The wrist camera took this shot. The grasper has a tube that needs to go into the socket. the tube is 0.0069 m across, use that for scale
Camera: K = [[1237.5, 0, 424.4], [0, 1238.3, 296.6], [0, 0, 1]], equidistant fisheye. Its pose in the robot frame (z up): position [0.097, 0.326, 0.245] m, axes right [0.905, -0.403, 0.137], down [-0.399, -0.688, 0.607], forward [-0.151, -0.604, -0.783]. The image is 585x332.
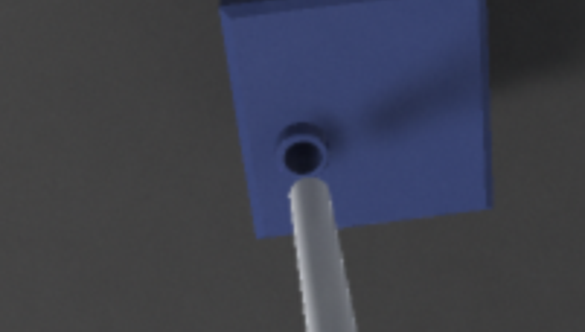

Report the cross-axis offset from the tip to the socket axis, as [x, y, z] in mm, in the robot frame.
[-0.3, 0.5, 0.0]

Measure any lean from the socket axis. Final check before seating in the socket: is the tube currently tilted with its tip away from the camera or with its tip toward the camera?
It is tilted with its tip 10° away from the camera.

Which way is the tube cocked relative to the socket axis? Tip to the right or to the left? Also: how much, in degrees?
left, 1 degree

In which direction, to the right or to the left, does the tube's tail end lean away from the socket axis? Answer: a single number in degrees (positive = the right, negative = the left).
1

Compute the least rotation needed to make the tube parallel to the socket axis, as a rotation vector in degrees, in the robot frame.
[9, -5, 0]

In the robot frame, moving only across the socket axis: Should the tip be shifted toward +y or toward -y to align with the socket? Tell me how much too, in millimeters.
+y, 0.5 mm

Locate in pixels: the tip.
(309, 195)

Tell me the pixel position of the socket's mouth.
(303, 158)

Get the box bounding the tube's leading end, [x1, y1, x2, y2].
[290, 177, 329, 213]

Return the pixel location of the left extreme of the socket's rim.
(283, 160)

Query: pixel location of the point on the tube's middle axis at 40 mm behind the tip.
(327, 301)

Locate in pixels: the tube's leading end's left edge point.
(290, 197)

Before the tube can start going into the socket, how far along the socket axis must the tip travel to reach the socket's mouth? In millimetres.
12.3 mm

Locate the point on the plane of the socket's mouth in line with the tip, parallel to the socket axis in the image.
(305, 159)
